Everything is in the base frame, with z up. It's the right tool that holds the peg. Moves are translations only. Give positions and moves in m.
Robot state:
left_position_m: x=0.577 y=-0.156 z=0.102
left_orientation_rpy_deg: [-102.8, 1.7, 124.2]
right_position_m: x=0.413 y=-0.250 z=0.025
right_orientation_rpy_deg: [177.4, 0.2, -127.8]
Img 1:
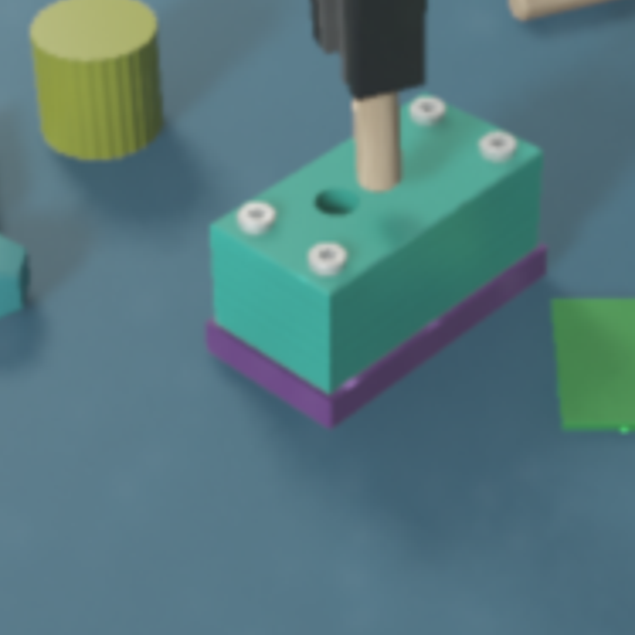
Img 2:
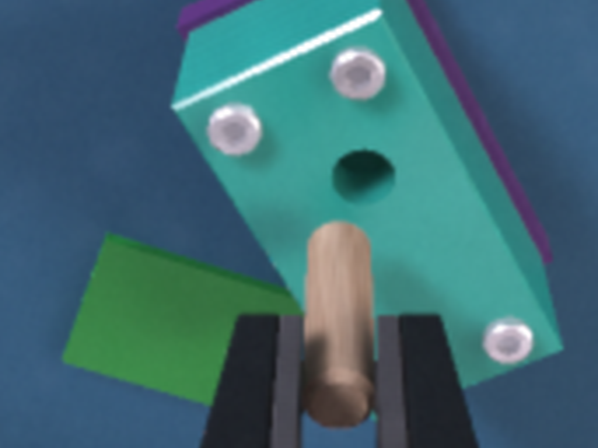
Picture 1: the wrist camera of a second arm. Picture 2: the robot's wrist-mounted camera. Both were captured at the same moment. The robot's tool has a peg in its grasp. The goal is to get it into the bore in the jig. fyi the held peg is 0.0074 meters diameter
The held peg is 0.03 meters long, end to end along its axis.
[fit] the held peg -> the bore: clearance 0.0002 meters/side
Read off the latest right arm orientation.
[177.4, 0.2, -127.8]
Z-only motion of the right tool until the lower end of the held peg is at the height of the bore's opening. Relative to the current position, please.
x=0.000 y=0.000 z=-0.005
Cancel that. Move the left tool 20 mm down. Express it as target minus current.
x=0.000 y=0.000 z=-0.020
